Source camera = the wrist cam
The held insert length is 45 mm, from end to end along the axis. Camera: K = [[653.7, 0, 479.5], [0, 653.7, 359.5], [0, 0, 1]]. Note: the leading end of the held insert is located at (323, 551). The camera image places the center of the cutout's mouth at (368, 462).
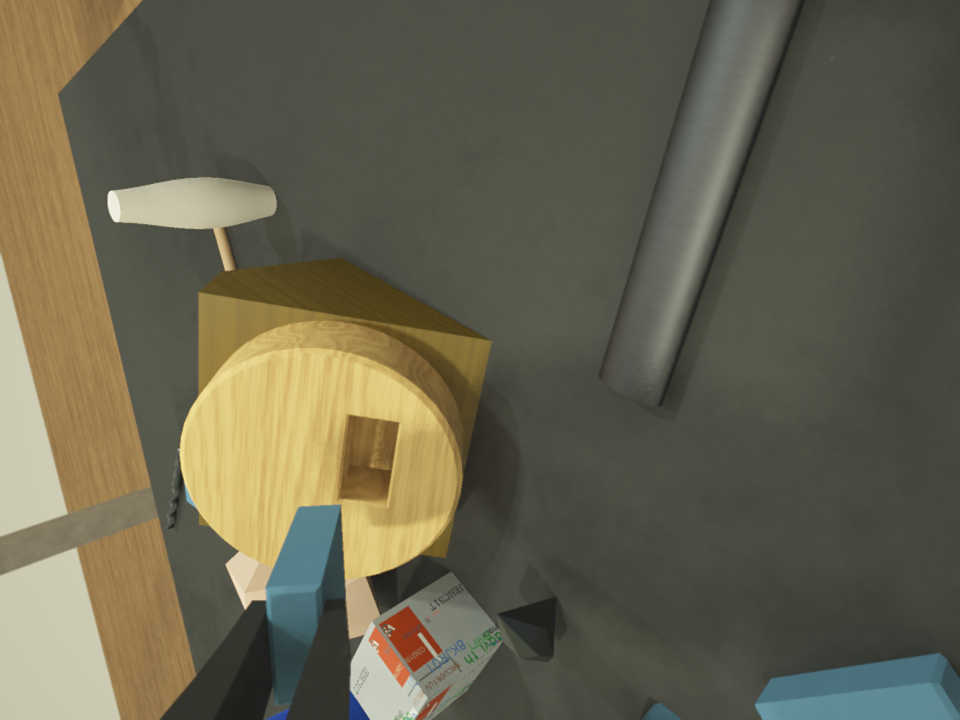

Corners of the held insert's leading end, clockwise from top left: (303, 508), (337, 506), (342, 592), (308, 594)
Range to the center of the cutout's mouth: 21.5 cm
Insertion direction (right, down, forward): [-0.01, -0.44, 0.90]
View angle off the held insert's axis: 28 degrees
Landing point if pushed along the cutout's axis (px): (342, 485)
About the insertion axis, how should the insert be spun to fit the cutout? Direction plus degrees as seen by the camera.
CW 10°
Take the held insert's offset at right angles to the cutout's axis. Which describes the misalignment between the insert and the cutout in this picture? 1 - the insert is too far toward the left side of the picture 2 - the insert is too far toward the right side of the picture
1
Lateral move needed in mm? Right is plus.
6.1 mm
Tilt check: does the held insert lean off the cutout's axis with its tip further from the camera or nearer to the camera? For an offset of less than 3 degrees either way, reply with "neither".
Further
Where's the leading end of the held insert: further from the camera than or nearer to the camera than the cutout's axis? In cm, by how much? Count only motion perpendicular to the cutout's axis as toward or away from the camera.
Further, 1.09 cm
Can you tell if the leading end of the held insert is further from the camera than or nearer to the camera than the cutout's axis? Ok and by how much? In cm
Further, 1.09 cm
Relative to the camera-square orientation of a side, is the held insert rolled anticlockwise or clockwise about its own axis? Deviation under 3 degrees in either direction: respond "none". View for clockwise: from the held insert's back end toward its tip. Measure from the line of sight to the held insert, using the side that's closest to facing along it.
Anticlockwise
